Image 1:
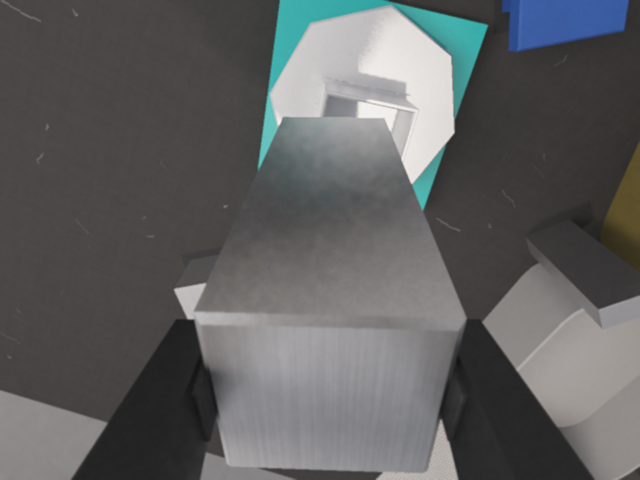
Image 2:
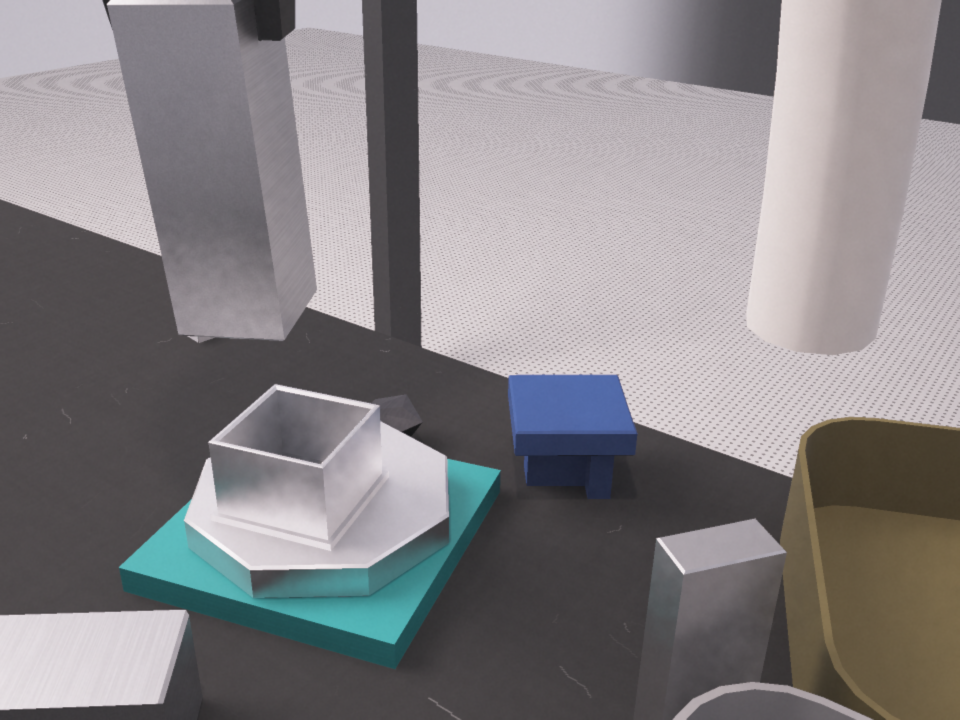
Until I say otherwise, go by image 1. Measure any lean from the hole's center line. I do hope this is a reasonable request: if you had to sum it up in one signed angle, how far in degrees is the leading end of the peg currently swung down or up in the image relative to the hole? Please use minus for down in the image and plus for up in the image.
+3°
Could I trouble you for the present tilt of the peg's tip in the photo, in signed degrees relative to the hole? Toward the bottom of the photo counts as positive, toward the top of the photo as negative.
-3°
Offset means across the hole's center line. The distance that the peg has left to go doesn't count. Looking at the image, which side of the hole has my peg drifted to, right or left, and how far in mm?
Left, 15.3 mm
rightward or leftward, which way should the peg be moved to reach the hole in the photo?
rightward
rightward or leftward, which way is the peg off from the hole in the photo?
leftward
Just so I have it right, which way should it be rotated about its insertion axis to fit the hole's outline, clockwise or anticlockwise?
Clockwise
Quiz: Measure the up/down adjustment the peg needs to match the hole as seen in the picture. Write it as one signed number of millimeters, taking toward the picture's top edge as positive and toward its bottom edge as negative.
-4.0 mm
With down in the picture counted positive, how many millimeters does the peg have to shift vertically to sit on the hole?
4.0 mm
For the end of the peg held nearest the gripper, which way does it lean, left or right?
left
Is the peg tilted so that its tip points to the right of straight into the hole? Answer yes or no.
yes
